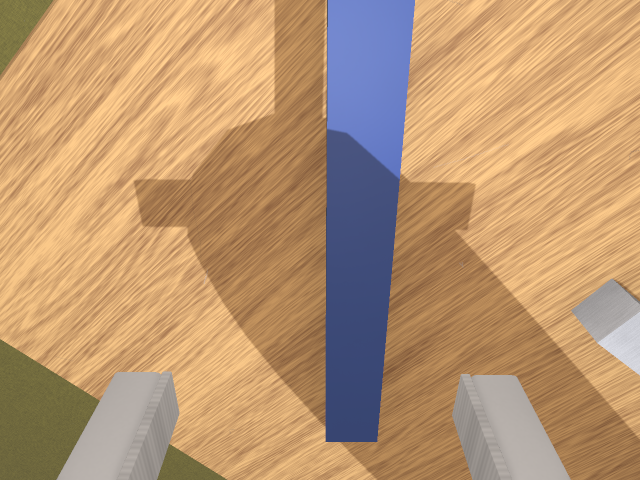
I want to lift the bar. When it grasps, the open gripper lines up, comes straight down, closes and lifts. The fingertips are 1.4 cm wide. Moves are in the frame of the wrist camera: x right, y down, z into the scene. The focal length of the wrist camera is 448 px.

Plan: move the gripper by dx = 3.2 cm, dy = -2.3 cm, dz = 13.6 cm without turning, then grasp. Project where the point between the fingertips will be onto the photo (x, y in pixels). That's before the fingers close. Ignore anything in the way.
(376, 267)

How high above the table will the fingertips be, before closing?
0.4 cm

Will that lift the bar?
Yes.

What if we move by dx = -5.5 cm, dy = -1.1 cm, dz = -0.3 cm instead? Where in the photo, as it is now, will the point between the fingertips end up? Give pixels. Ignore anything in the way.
(86, 353)

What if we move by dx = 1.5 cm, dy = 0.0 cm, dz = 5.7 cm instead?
(357, 341)

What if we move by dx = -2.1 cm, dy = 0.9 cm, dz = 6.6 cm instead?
(263, 357)

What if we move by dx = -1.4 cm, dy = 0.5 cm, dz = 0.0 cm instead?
(259, 414)

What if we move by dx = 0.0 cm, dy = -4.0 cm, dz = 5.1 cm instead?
(317, 233)

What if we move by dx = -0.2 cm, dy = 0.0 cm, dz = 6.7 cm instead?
(312, 335)

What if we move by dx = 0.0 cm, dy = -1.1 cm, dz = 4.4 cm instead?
(317, 318)

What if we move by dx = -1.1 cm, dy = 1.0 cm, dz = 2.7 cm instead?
(279, 396)
